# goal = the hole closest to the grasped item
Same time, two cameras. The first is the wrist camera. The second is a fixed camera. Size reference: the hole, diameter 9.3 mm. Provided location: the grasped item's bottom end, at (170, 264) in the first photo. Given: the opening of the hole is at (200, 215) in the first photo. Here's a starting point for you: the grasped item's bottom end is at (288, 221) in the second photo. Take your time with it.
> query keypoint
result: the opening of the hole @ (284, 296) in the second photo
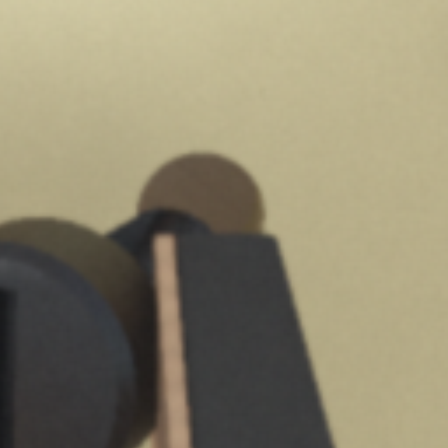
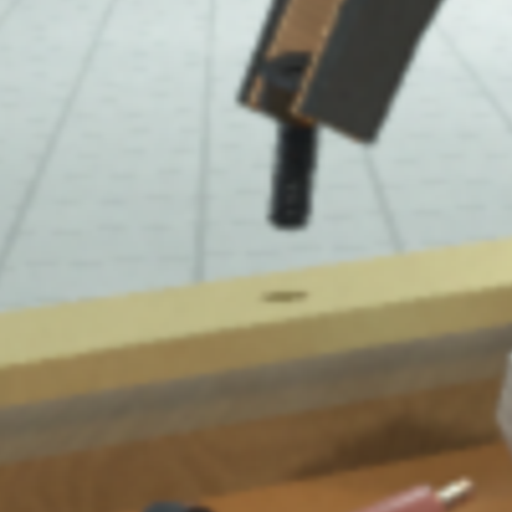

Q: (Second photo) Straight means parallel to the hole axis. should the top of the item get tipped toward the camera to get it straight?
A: no

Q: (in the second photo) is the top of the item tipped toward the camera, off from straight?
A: yes

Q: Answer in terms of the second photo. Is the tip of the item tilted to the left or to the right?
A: The tip is tilted to the left.

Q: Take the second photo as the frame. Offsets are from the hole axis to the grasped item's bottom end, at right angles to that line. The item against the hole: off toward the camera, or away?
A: toward the camera

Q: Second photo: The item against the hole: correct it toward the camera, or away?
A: away
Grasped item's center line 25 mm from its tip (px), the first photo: (35, 356)
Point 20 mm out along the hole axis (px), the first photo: (224, 288)
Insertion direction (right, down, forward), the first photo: [0.01, -0.12, 0.99]
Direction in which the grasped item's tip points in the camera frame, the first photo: [0.37, -0.08, 0.93]
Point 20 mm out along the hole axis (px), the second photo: (278, 186)
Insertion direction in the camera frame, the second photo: [0.04, 0.99, 0.13]
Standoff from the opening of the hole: 14.0 mm
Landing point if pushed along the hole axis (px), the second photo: (292, 298)
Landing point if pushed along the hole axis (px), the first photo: (158, 214)

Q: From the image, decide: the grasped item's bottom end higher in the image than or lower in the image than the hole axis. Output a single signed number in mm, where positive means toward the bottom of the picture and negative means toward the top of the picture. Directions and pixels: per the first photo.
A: 0.0

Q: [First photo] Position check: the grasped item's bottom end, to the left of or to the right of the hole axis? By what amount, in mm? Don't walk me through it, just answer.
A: Left, 3.1 mm

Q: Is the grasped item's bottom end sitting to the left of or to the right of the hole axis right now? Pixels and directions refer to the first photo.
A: Left
